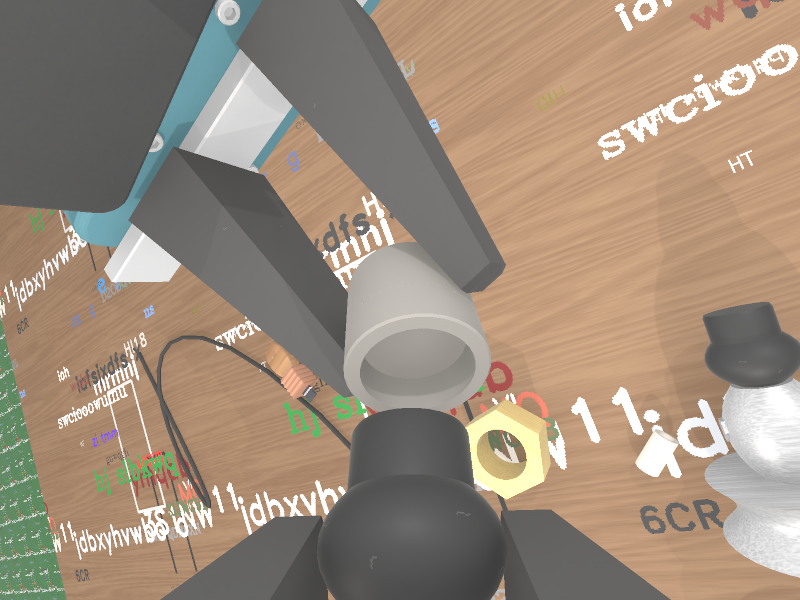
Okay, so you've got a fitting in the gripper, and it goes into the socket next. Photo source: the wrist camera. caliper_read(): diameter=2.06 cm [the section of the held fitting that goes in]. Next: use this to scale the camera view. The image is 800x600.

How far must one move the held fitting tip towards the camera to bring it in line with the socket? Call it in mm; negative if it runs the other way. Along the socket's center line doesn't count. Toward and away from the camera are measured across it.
8.0
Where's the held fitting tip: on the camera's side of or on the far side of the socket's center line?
far side
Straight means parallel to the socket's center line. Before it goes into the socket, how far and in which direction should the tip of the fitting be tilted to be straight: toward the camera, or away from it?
10.8° away from the camera
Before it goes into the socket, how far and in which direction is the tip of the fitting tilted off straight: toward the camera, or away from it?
10.8° toward the camera
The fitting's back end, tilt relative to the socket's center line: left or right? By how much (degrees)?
4.5 degrees left
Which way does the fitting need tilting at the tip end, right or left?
Left
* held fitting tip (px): (409, 433)
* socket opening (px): (418, 372)
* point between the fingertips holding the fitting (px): (413, 562)
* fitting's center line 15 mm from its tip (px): (411, 527)
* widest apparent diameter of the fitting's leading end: 110 px
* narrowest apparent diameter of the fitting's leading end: 47 px
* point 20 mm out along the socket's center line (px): (432, 477)
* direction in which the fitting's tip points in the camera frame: [0.00, -0.74, 0.67]
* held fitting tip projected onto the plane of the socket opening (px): (406, 402)
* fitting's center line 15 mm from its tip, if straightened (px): (418, 520)
